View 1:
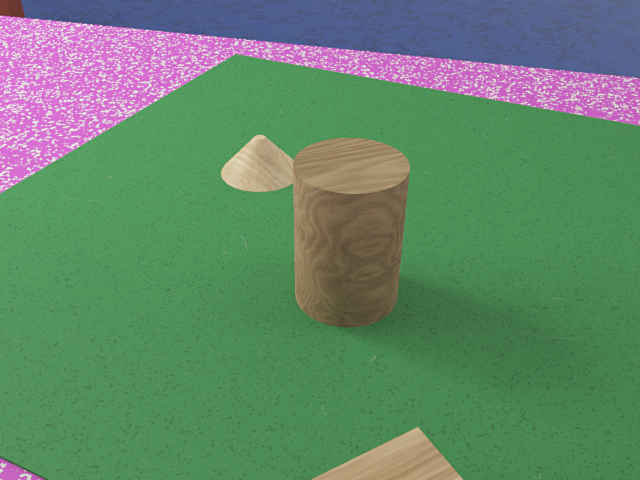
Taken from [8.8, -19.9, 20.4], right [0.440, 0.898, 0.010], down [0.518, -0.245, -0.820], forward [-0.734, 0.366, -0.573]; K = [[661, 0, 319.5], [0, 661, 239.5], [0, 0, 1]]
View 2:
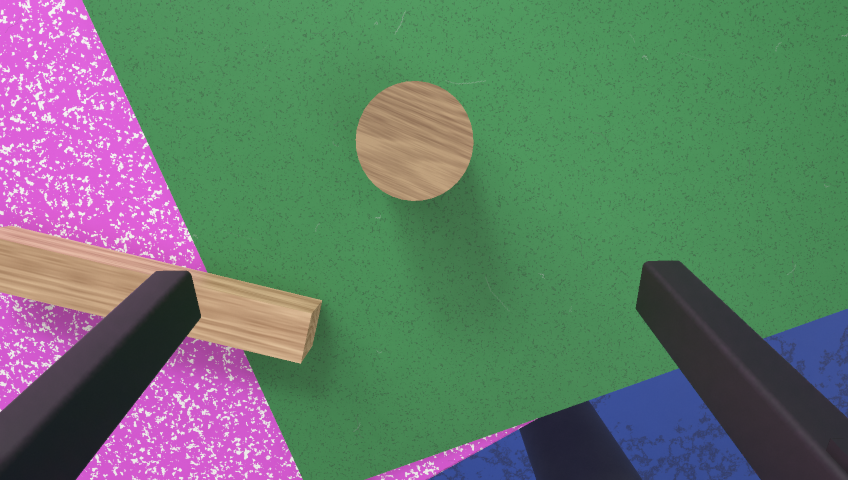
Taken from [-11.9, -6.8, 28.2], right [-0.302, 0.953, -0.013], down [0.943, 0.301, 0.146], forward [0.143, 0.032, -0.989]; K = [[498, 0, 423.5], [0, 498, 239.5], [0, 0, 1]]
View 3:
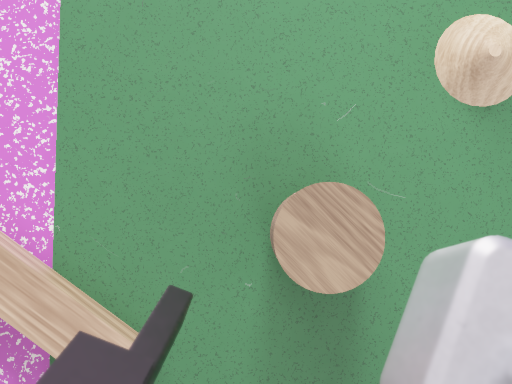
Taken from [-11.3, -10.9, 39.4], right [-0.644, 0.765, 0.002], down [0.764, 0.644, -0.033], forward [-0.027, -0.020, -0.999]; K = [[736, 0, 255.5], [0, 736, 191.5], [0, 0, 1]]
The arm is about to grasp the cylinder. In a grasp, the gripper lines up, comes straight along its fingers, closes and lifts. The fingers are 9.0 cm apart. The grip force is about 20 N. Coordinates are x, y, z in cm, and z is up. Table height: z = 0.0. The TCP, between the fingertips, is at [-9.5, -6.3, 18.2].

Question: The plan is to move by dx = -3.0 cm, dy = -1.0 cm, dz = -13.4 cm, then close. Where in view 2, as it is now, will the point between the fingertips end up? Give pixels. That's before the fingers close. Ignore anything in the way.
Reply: [424, 152]

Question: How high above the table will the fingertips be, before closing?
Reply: 4.8 cm

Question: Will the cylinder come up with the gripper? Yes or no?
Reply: Yes

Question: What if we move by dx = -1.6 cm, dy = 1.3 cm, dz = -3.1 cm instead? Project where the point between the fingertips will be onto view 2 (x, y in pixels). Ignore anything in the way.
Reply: [486, 219]

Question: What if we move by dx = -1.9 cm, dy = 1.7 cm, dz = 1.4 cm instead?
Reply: [542, 233]
